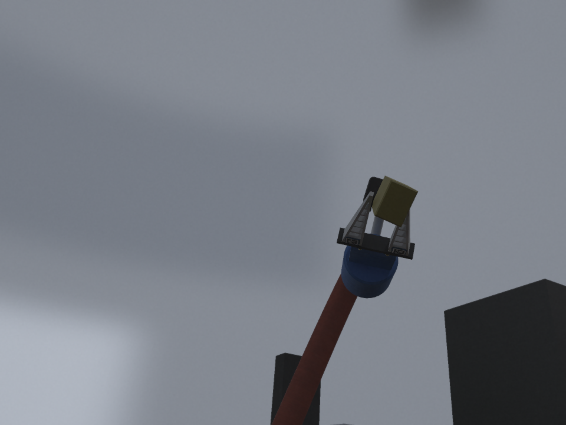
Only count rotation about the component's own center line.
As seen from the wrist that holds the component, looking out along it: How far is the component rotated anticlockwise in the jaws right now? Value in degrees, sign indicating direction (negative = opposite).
13
